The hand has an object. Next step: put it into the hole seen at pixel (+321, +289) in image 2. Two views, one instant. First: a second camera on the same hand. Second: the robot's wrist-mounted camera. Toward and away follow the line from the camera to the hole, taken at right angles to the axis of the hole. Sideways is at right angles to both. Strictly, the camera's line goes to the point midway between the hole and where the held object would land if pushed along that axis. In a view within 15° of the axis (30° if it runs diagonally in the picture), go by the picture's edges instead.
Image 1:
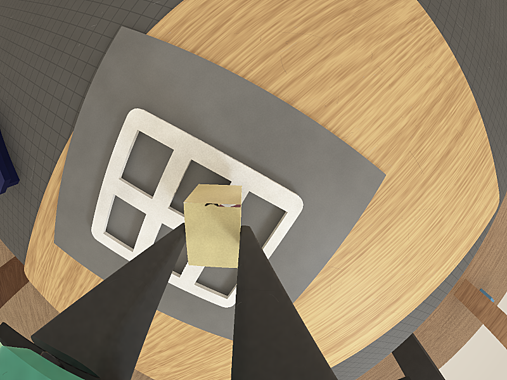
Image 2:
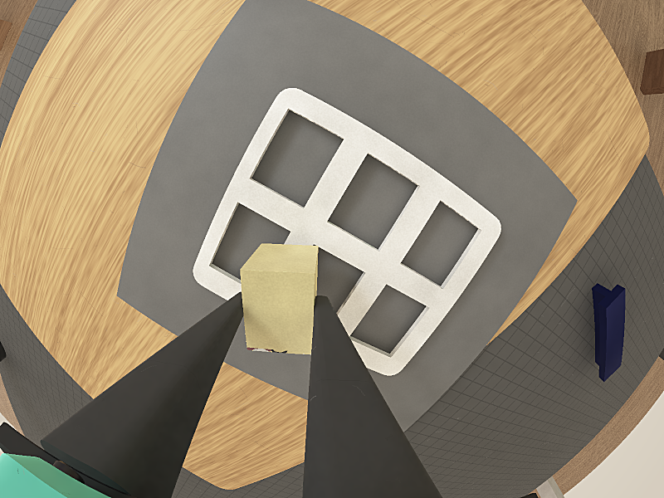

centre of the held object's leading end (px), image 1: (220, 211)
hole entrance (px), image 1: (198, 195)
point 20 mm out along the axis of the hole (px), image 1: (191, 205)
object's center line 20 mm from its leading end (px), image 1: (216, 224)
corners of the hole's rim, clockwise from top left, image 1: (190, 159), (231, 181), (205, 228), (167, 208)
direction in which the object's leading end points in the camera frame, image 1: [-0.04, -0.26, 0.96]
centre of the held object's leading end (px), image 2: (289, 279)
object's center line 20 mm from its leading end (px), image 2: (283, 296)
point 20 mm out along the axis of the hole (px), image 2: (320, 306)
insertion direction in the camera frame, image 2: [-0.01, -0.28, 0.96]
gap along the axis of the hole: 8 mm
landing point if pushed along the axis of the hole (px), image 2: (291, 273)
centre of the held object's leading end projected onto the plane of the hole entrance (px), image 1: (221, 207)
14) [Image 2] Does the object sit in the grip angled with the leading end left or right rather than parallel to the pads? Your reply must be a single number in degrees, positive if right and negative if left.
1
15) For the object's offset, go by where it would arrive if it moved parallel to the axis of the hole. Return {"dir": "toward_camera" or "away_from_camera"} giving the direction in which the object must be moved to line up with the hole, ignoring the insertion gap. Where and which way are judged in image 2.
{"dir": "away_from_camera"}
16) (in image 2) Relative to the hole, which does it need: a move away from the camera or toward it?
away
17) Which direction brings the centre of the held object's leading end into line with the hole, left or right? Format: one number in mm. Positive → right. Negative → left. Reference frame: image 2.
17
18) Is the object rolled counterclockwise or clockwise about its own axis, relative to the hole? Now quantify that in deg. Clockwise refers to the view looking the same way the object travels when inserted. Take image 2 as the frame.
counterclockwise, 27 degrees
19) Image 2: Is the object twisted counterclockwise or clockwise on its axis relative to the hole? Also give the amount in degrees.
counterclockwise, 27 degrees
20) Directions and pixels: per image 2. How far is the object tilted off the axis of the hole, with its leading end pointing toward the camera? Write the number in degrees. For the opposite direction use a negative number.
0
